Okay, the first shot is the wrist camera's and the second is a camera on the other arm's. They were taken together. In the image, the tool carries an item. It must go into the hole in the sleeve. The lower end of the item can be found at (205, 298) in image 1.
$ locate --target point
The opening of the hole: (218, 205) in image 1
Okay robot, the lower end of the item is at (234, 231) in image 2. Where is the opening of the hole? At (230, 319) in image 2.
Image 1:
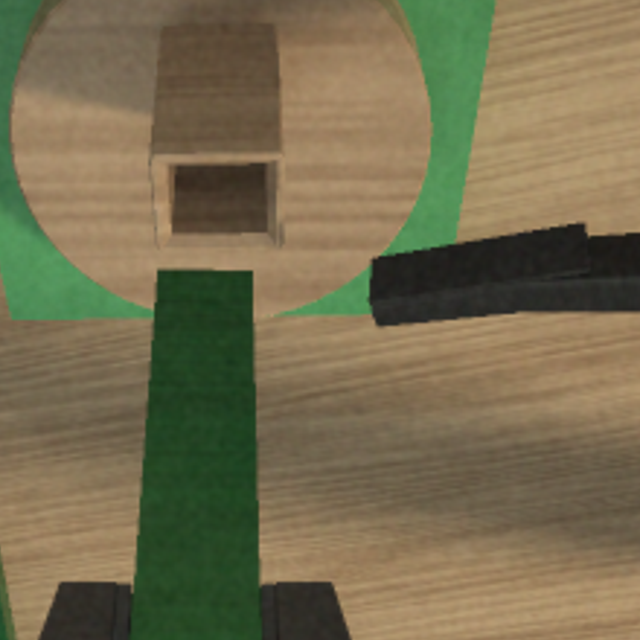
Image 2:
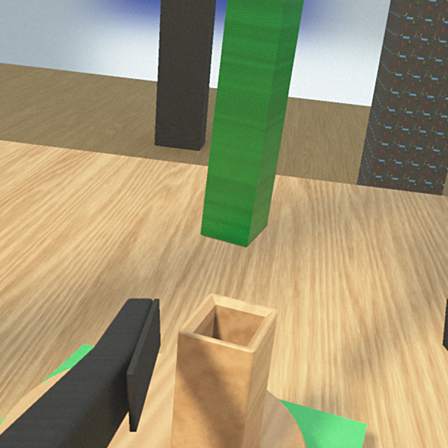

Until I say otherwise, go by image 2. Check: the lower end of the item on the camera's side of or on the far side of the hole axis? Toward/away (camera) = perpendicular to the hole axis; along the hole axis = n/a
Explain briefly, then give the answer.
Image 2: tip at (234, 231), hole at (230, 319)
Image 1: tip at (205, 298), hole at (218, 205)
Let g be the gap along the axis, d the offset away from image 2's camera, and s the offset to the right in image 2
s ≈ -1.4 mm
In image 2 it looks 22.9 mm out along the axis: 0.86 g + 0.5 d = 22.9
In image 1 it looks -2.0 mm across the axis (right is positive): -0.95 d - 0.32 s = -2.0
Solving: g = 25.1 mm, d = 2.6 mm
Answer: Far side

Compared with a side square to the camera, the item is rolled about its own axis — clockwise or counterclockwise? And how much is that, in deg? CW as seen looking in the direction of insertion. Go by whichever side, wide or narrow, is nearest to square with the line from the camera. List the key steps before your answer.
Across its tip, its midline runs from (213, 226) to (255, 237)
Square to the camera, that would run from (212, 228) to (256, 234)
So it's rolled about 17° clockwise
Answer: Clockwise, 17 deg

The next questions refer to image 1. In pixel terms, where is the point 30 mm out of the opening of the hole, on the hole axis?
(216, 307)

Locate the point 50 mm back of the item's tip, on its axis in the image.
(200, 510)

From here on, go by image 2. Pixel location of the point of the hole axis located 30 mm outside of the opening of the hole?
(241, 217)

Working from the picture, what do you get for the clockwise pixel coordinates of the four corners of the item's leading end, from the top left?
(202, 235), (224, 217), (264, 227), (245, 247)

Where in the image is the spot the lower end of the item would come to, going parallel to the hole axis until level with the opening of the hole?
(225, 314)

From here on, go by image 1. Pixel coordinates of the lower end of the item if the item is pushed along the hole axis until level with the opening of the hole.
(207, 214)

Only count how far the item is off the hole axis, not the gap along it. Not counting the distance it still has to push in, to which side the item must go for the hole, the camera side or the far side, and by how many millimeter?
To the camera side, 2.1 mm.

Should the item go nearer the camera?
Yes
